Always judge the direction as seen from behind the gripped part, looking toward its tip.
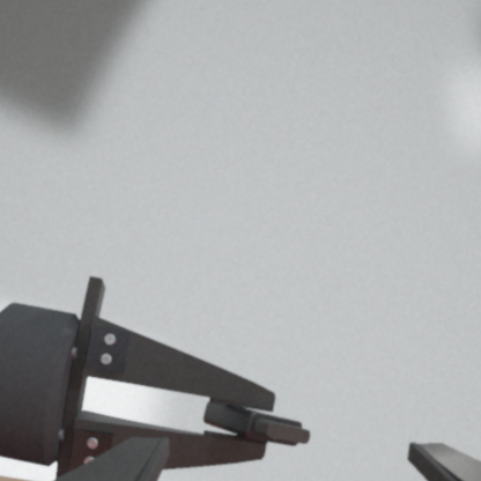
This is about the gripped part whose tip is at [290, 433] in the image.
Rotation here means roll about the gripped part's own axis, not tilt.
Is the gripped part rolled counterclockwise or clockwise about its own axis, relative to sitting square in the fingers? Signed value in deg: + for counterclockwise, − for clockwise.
4
